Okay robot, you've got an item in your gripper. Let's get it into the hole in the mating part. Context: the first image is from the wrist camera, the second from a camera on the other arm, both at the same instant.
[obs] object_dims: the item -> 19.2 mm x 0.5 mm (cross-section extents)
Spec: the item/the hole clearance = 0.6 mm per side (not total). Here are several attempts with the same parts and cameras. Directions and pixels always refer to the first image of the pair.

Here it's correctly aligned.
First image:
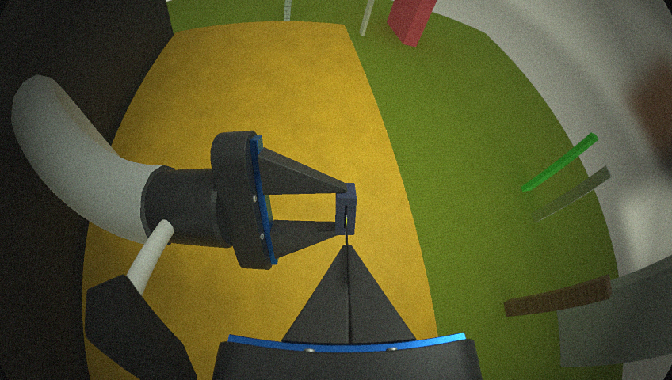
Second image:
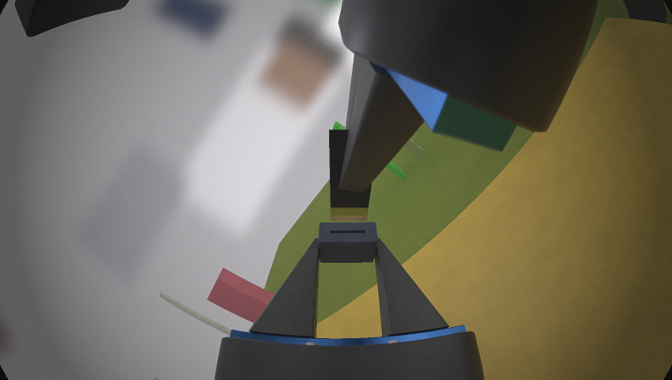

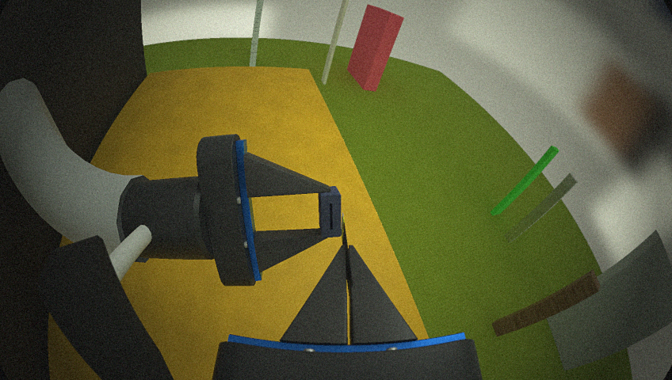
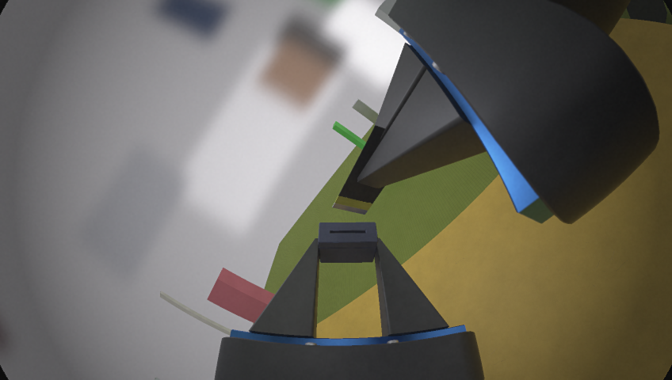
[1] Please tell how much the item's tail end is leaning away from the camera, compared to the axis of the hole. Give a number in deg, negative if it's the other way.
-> 16.7
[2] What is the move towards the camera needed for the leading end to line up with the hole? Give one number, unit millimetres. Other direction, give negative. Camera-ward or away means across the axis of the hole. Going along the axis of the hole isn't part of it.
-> 2.2
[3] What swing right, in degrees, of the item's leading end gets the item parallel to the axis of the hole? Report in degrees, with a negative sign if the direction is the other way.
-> -9.8
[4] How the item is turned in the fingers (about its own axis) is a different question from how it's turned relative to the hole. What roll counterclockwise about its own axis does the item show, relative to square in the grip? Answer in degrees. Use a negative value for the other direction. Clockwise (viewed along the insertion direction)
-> -1.3
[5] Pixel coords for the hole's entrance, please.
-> (331, 217)
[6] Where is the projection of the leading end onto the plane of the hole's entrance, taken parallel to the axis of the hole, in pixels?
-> (339, 217)

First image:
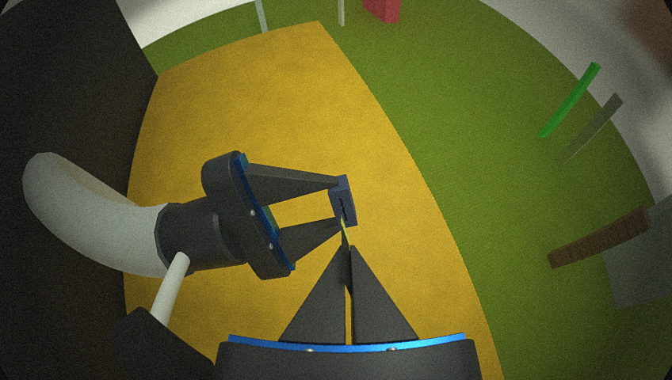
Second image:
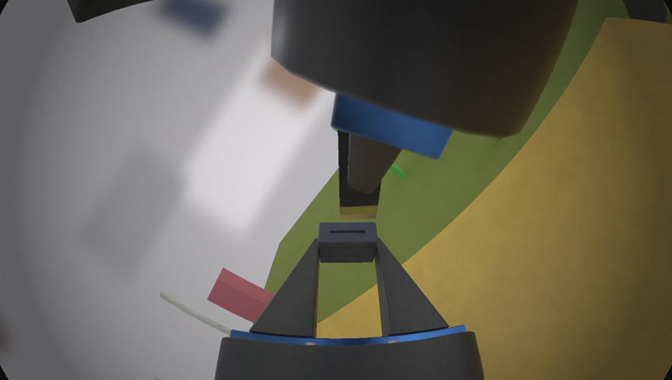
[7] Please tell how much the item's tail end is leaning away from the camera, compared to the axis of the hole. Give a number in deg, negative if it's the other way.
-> -1.3
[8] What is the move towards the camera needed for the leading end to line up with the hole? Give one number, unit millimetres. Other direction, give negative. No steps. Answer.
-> 4.9
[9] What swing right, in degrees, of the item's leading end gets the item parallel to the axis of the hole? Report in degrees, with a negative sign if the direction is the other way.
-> -1.4
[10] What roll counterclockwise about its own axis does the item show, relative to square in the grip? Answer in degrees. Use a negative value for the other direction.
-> 16.8
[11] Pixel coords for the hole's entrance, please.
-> (343, 210)
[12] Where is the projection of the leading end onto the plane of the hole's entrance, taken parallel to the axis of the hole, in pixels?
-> (344, 215)

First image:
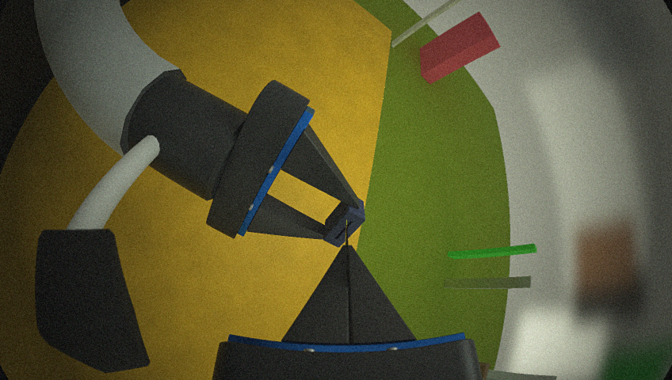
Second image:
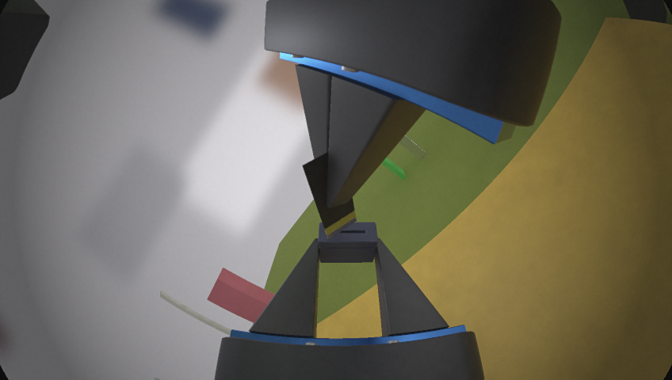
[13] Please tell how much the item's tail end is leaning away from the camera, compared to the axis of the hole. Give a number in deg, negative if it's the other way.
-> -9.9
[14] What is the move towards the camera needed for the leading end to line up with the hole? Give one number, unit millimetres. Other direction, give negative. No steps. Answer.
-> -2.6
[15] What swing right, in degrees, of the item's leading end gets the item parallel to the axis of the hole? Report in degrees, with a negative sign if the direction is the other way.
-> 1.8
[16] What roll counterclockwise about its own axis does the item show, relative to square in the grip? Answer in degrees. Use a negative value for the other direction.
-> -0.1
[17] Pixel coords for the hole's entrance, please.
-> (343, 230)
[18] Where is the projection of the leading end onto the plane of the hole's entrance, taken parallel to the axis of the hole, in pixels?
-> (345, 227)
